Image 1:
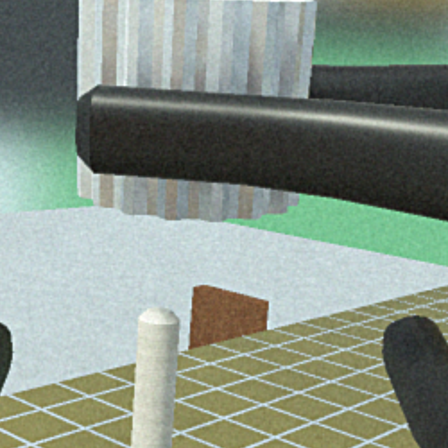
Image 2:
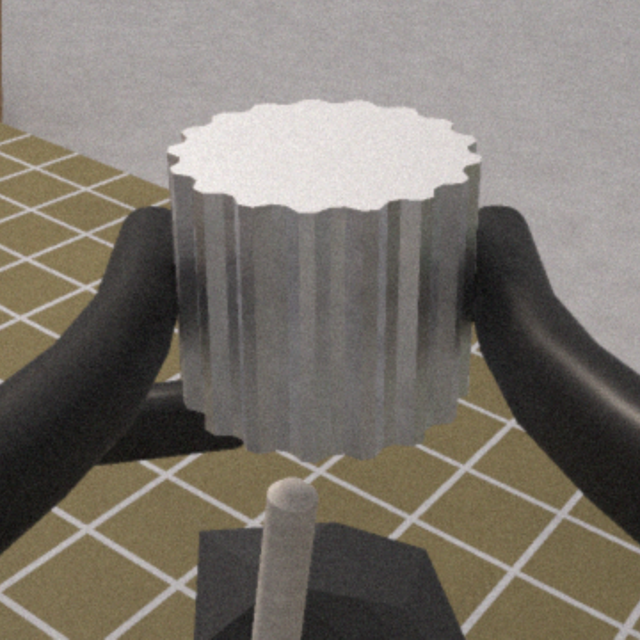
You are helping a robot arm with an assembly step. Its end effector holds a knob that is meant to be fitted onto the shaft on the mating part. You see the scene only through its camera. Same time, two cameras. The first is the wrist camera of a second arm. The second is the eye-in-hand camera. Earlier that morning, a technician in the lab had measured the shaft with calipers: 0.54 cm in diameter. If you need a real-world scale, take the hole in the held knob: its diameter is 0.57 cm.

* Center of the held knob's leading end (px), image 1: (187, 193)
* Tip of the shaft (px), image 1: (160, 310)
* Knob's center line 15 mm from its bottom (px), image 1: (194, 71)
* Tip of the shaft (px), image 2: (294, 486)
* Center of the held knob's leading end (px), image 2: (324, 376)
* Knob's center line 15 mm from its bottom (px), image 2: (323, 238)
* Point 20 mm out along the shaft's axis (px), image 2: (313, 320)
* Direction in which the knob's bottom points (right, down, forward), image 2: [0.01, 0.91, 0.41]
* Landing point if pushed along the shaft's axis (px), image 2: (308, 501)
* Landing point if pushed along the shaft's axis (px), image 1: (179, 309)
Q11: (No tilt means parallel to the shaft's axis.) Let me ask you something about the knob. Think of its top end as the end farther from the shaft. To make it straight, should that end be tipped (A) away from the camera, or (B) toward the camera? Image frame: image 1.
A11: A
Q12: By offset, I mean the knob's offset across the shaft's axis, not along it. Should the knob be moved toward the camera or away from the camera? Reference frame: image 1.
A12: toward the camera
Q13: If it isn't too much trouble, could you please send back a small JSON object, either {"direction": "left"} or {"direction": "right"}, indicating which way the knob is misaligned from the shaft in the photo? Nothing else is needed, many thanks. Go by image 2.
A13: {"direction": "right"}
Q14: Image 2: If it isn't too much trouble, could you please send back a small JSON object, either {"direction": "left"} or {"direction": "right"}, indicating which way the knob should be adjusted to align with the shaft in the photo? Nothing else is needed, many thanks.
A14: {"direction": "left"}
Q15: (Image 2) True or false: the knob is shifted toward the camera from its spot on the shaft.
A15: True
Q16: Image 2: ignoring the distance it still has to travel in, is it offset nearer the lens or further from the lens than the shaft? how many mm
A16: nearer the lens, 2.3 mm
